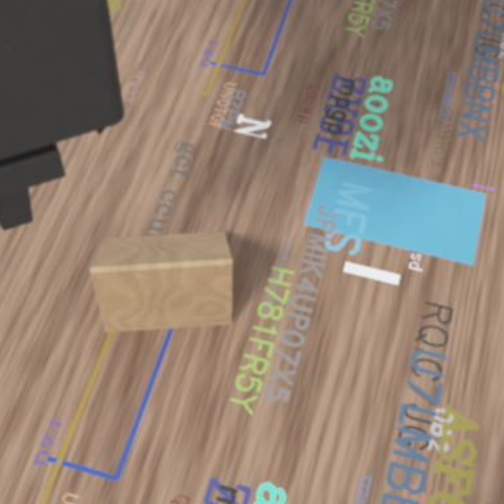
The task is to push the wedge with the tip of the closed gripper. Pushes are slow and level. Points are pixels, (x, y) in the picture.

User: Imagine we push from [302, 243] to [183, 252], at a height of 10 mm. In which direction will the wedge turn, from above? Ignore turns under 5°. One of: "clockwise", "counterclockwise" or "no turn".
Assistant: counterclockwise
